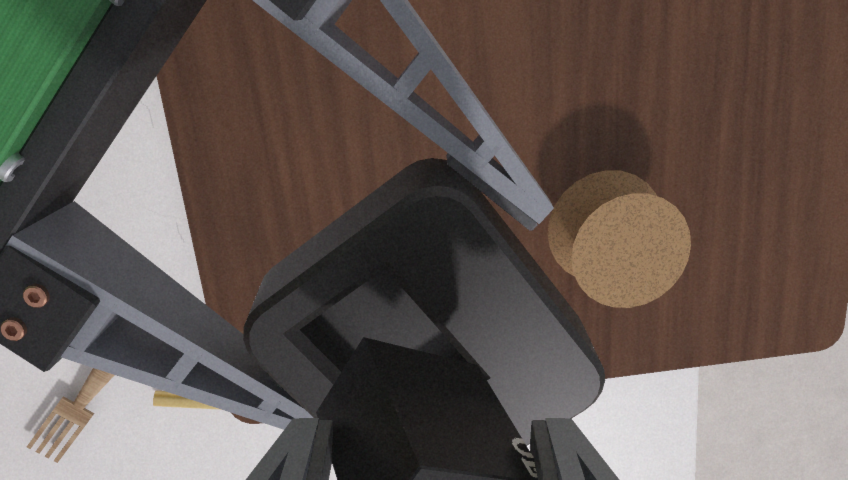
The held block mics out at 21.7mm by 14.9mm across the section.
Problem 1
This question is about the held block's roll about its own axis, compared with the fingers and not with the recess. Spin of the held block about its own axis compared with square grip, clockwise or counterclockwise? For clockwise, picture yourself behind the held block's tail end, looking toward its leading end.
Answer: clockwise
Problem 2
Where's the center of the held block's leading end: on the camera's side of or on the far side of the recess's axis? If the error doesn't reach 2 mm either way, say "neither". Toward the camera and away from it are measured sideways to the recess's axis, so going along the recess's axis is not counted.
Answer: neither
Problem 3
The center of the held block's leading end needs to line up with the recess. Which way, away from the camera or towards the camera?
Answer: away
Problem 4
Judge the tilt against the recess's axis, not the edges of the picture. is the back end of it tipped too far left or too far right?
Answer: right
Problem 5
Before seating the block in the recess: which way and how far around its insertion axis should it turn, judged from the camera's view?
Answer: clockwise 22°
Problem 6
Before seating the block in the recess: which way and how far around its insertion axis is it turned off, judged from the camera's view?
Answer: counterclockwise 22°
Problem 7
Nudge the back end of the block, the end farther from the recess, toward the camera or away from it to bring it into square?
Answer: Toward the camera
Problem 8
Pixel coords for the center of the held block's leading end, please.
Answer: (398, 386)
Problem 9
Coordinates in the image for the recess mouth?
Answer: (388, 356)
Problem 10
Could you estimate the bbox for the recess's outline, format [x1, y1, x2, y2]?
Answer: [297, 273, 476, 431]
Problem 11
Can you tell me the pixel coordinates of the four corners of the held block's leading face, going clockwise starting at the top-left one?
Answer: (362, 335), (476, 363), (429, 430), (315, 411)
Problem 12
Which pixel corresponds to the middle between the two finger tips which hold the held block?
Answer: (431, 432)
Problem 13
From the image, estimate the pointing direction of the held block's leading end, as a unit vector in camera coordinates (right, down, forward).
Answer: [-0.35, -0.53, 0.78]
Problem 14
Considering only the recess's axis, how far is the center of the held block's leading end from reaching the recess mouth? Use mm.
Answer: 10 mm
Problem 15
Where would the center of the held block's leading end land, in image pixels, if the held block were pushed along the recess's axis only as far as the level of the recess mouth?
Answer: (398, 350)
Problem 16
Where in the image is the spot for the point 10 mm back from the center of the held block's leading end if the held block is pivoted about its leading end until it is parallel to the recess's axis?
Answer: (398, 428)
